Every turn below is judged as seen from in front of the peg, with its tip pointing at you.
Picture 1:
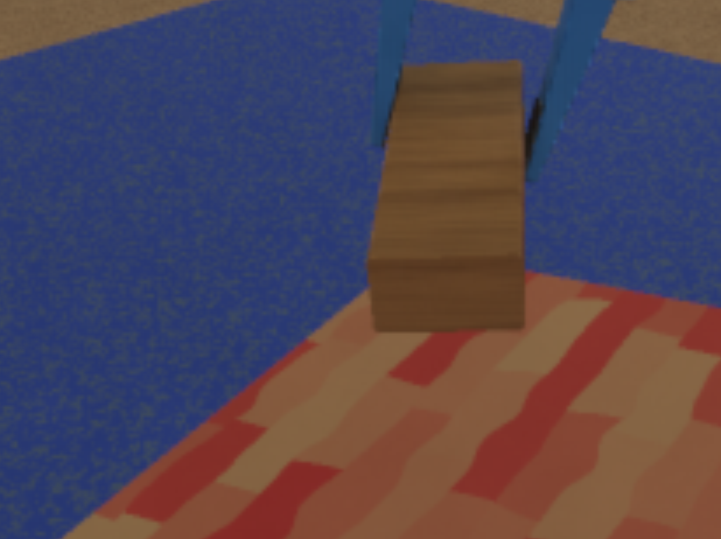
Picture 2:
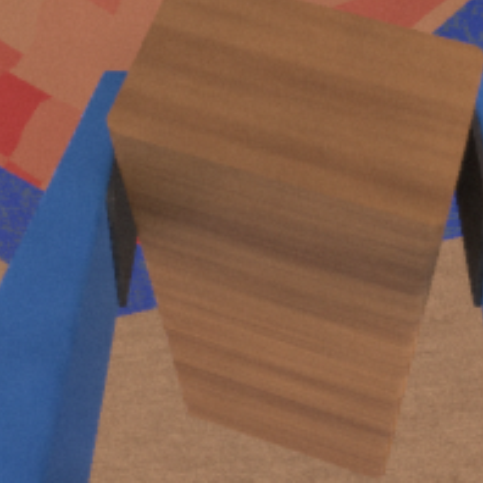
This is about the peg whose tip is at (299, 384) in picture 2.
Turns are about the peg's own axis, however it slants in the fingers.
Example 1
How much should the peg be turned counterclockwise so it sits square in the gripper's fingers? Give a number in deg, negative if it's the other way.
-17.5

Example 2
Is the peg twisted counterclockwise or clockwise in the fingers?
Counterclockwise

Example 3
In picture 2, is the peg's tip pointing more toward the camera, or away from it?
Away

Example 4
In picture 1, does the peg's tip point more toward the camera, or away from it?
Toward
